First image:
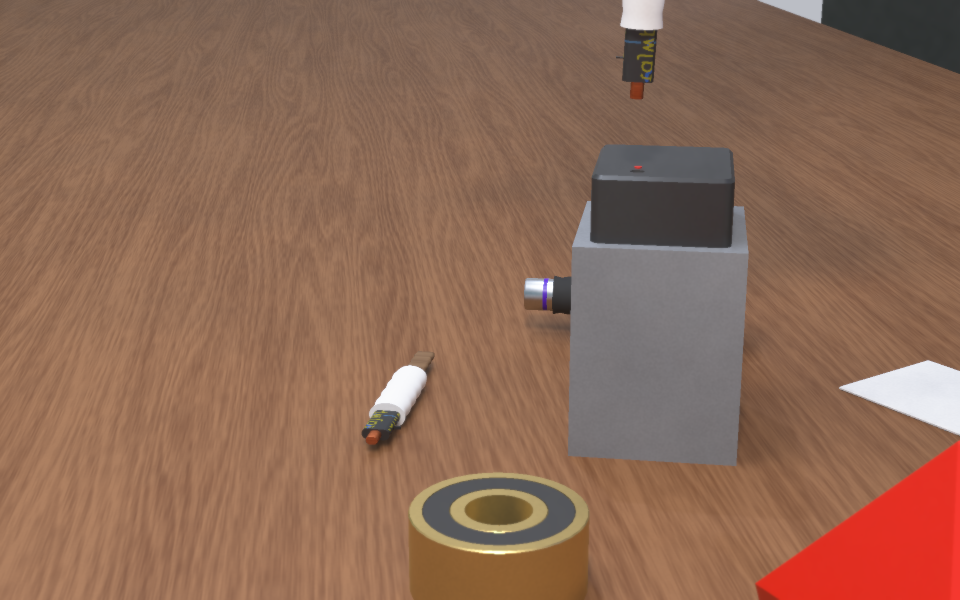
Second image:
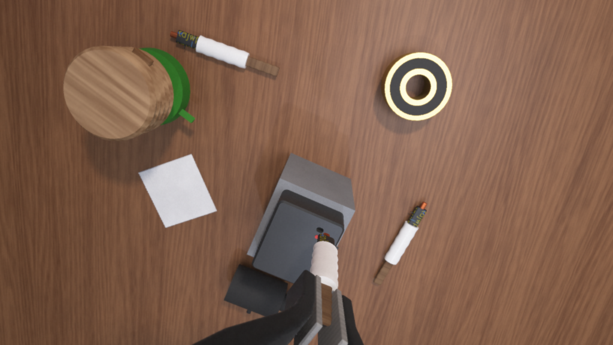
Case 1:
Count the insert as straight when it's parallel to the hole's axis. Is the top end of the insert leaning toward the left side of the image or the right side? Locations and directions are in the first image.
Right side

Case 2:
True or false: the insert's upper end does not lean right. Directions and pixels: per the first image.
false

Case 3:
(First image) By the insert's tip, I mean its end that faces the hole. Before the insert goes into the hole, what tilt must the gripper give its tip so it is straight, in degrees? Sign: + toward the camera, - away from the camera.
+5°

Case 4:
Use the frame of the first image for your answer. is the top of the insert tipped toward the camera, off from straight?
yes

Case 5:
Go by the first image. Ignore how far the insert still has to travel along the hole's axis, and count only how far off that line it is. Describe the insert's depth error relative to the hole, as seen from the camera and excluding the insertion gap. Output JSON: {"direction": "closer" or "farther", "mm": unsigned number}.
{"direction": "closer", "mm": 8}

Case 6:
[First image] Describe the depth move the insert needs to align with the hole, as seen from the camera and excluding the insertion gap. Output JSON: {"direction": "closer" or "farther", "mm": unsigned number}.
{"direction": "farther", "mm": 8}

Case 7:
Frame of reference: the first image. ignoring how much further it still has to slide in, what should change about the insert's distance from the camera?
make it farther

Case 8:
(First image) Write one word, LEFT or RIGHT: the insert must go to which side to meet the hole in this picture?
RIGHT
